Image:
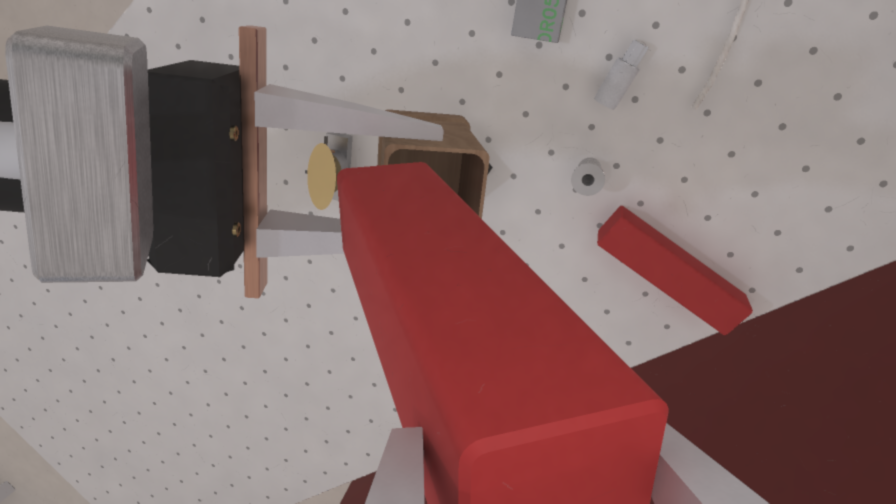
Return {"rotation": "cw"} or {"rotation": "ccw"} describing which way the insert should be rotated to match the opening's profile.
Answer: {"rotation": "cw"}
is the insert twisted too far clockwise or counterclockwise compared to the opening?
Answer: counterclockwise
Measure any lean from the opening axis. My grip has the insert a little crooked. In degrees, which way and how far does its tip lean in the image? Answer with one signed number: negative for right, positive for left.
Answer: 10°
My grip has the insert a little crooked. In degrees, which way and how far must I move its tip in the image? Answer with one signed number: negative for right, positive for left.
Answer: -10°
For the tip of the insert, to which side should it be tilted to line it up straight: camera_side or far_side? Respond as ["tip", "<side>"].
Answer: ["tip", "far_side"]
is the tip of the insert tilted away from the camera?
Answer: no
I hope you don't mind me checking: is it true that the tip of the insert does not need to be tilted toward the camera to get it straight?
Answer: Yes
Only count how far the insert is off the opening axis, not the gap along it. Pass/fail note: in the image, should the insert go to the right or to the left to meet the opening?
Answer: To the right
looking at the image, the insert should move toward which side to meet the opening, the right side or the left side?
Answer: the right side
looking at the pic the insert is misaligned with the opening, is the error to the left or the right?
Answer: to the left
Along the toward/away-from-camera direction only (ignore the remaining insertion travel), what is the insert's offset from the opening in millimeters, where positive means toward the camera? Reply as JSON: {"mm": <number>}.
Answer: {"mm": 4}
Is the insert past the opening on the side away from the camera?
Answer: No
